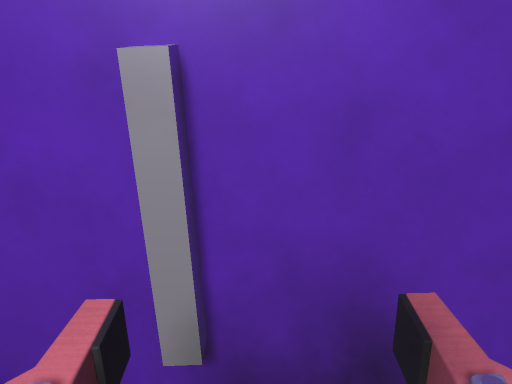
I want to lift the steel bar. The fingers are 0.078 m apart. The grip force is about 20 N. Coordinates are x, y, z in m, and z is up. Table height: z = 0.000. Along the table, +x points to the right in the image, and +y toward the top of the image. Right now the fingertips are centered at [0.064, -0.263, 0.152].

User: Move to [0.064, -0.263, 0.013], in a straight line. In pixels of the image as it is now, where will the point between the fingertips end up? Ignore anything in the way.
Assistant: [257, 175]

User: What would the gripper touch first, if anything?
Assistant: The steel bar

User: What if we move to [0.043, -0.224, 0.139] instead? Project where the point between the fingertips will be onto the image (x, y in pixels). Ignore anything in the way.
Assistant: [189, 184]

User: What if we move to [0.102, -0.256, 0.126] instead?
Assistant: [370, 259]

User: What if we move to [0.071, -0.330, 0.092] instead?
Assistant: [273, 362]
